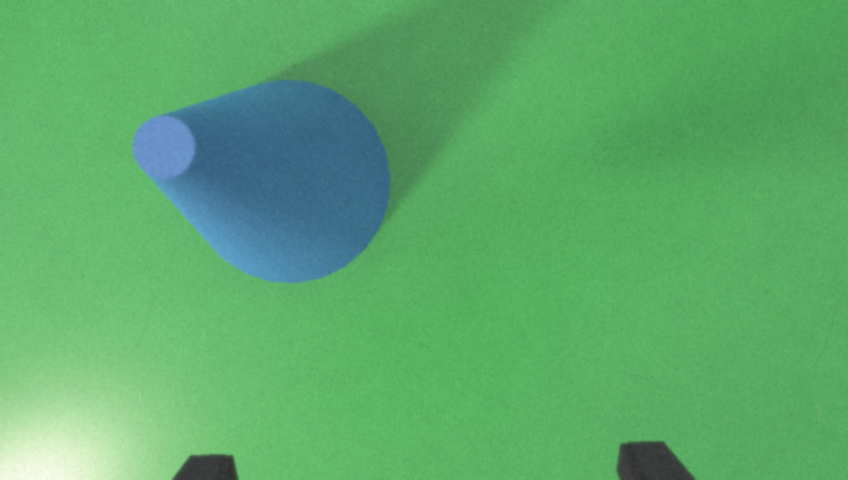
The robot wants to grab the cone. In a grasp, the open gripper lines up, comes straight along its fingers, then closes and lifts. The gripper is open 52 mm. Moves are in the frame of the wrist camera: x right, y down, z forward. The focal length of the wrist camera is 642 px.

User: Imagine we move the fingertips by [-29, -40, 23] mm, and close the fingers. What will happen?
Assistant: It's held firmly, and lifts cleanly.

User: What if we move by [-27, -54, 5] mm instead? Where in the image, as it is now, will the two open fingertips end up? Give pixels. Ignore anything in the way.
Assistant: [57, 80] and [418, 70]

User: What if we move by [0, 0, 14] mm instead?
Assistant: [262, 436] and [590, 426]
